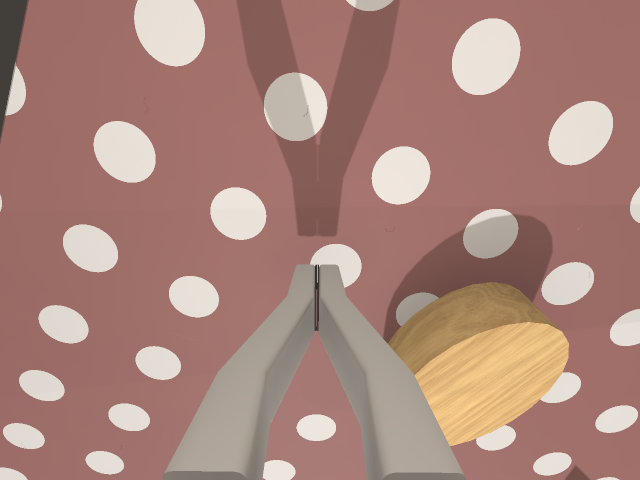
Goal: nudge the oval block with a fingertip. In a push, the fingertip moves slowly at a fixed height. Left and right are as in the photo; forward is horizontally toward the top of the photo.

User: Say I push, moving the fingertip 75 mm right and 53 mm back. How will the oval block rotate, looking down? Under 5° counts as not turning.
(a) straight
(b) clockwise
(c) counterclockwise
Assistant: a

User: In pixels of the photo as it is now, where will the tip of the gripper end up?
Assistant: (454, 366)

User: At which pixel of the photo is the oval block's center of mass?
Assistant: (460, 366)
